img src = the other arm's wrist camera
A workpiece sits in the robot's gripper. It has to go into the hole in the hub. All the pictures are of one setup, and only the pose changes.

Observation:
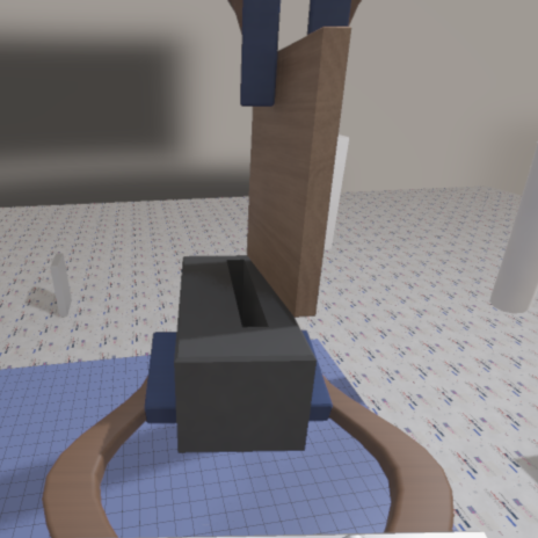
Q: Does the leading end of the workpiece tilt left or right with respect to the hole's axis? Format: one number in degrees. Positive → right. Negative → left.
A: 0.0
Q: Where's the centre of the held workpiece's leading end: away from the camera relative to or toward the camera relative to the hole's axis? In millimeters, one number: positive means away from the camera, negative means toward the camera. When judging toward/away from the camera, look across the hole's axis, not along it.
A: 2.0
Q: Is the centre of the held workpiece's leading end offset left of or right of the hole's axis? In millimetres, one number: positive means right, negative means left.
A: 10.9
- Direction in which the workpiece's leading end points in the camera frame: [0.01, 0.91, 0.40]

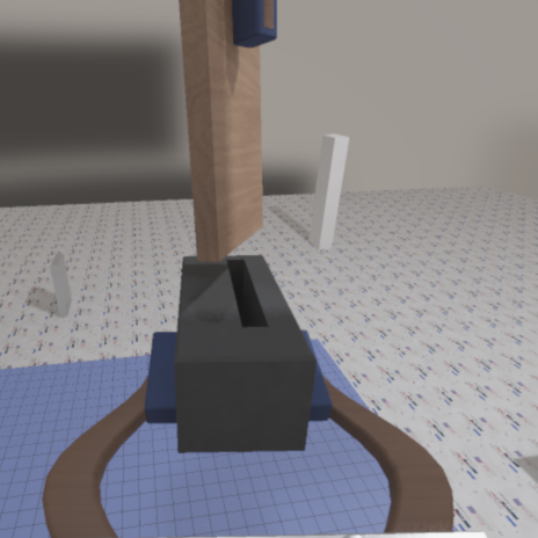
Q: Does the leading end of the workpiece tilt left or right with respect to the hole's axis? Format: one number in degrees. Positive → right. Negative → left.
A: 4.0
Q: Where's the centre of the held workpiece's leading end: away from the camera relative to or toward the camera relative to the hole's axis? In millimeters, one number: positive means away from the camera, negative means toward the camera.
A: -1.8
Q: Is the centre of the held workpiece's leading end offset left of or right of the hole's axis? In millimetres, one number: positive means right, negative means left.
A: -3.0
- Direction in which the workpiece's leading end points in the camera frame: [0.07, 0.95, 0.31]

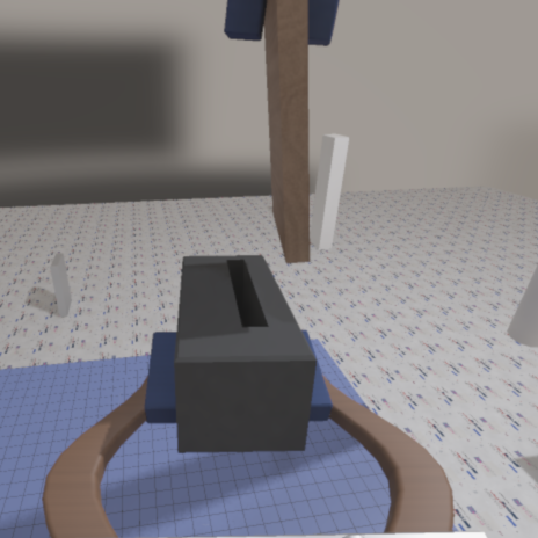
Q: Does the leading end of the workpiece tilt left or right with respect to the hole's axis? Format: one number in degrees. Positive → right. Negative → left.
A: 6.4
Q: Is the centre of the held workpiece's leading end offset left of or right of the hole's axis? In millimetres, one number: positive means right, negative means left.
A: 14.1
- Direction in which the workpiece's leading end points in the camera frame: [0.12, 0.91, 0.40]

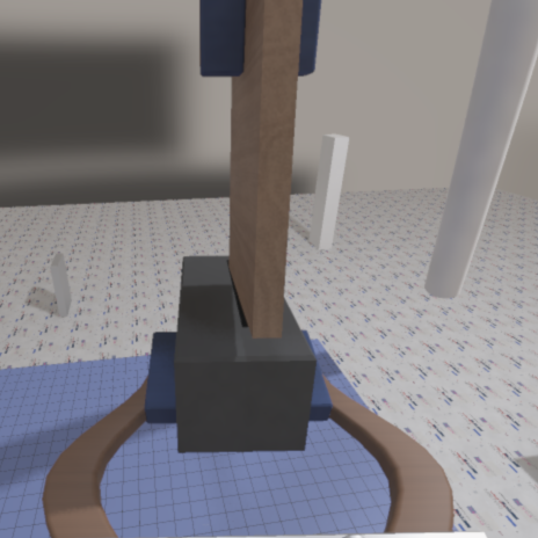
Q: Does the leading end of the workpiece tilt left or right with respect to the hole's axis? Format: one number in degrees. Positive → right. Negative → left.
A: 0.7
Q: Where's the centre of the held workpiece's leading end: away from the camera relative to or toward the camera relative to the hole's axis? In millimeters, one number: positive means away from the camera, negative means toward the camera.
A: -26.3
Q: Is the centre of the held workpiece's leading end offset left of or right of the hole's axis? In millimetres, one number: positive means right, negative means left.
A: 1.8
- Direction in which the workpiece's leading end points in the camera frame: [0.01, 0.94, 0.33]
